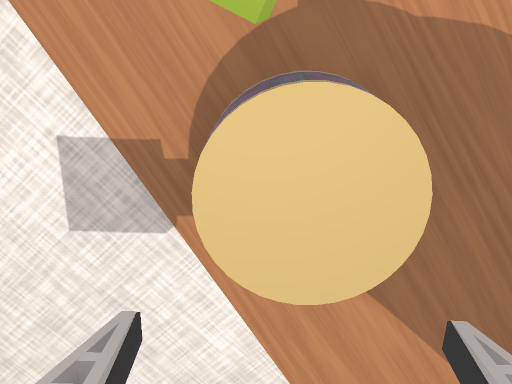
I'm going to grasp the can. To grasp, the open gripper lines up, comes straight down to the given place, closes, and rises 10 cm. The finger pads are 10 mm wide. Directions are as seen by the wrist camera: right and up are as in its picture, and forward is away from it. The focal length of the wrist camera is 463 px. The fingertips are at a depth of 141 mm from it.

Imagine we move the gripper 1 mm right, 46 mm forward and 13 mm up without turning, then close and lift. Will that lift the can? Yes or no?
No
